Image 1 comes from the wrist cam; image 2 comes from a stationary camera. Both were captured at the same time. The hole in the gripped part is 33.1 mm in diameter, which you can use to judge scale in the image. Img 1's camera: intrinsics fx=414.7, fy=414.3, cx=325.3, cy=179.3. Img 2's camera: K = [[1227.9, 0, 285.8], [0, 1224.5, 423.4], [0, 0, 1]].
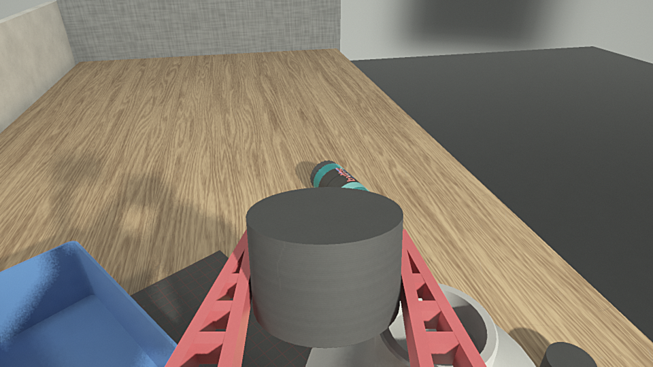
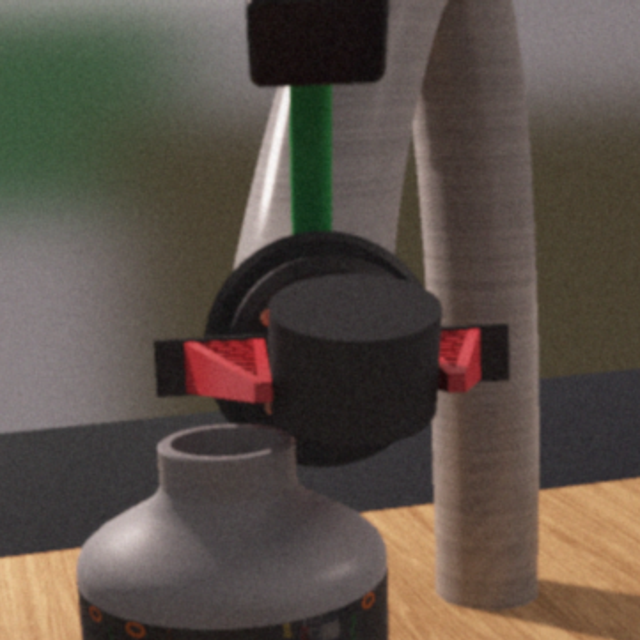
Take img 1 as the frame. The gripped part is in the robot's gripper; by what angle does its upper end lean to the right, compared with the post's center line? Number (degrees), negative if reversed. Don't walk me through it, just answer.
-4
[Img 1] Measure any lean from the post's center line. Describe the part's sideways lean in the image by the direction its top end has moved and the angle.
Left, 4°
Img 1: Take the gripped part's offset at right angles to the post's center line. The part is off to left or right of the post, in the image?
Left
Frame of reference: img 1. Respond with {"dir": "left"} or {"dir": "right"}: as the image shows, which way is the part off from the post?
{"dir": "left"}
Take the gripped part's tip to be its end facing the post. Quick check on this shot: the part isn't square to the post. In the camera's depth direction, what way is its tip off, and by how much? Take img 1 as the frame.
Toward the camera, 13°
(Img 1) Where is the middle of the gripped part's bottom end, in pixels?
(326, 299)
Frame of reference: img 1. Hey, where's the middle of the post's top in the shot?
(436, 322)
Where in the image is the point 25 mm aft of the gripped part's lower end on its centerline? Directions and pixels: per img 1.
(324, 210)
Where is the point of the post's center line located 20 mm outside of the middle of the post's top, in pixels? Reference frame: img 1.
(447, 266)
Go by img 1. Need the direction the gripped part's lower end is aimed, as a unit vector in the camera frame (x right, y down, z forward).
[0.02, 0.96, 0.29]
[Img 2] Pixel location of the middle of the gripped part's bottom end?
(353, 406)
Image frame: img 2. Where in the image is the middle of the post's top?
(226, 441)
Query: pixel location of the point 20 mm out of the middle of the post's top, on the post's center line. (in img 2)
(221, 356)
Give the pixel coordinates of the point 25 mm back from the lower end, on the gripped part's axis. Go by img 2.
(354, 305)
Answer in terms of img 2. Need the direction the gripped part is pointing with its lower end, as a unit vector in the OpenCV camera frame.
[0.01, 0.88, 0.47]
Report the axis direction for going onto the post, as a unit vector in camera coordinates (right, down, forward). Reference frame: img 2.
[0.04, 0.97, 0.25]
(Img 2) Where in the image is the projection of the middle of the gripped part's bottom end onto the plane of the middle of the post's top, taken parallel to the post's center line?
(354, 436)
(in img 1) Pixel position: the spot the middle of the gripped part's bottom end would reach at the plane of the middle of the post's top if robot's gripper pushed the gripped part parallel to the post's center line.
(326, 318)
